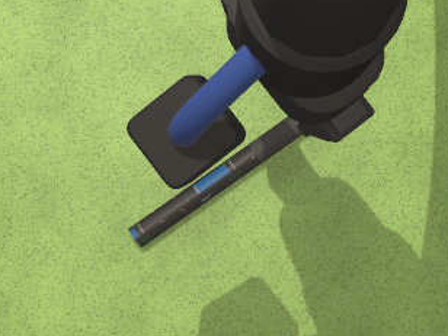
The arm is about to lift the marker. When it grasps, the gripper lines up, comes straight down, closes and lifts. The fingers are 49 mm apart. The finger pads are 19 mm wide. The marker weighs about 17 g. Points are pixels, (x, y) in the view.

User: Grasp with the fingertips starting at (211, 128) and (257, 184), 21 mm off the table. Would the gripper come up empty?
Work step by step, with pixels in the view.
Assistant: Way in: clear.
Between the pads: nothing. They close 5 mm short of it.
Answer: Yes
